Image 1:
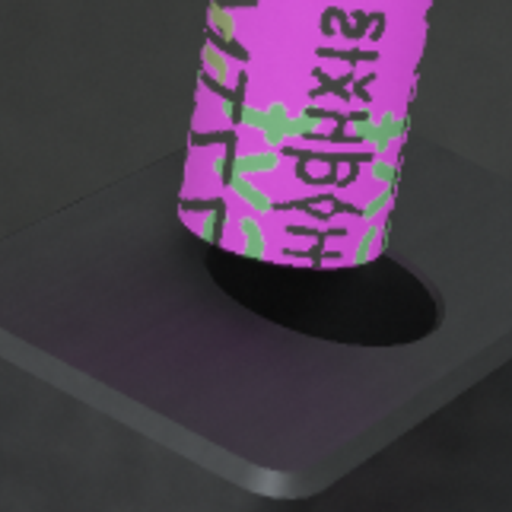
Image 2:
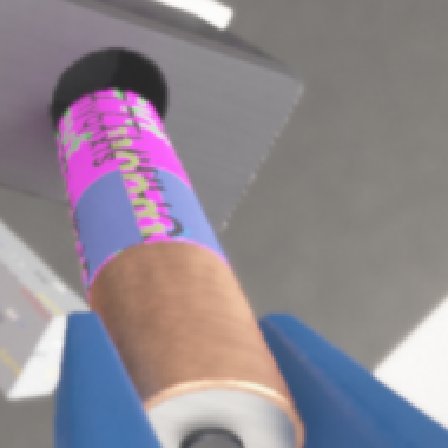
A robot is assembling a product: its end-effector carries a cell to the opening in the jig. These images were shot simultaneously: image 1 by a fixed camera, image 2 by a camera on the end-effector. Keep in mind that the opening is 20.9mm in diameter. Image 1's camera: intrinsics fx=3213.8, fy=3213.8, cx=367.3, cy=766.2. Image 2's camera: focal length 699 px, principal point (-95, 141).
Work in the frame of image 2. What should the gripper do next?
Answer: Tilt the cell's rear end 6° right and 6° up in the image, pivoting on its tip. Shift the cell 5 mm up in the image. Then push it straight in.
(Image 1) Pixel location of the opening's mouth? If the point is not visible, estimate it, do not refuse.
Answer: (323, 279)
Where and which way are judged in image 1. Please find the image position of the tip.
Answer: (281, 230)
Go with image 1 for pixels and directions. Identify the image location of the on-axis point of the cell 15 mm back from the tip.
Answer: (310, 63)
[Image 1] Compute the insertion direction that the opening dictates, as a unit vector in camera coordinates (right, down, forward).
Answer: [-0.26, 0.78, 0.56]
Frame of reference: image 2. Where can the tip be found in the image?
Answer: (107, 135)
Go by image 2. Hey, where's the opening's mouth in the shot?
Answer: (108, 105)
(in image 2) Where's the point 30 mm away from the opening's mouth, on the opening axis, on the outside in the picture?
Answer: (165, 178)
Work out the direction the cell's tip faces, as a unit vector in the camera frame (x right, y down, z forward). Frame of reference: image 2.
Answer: [0.09, -0.49, 0.86]
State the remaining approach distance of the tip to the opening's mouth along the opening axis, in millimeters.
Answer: 3 mm
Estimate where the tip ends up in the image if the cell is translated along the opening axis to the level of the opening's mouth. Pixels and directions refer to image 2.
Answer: (103, 129)
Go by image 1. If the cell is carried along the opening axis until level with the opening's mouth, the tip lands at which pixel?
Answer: (273, 259)
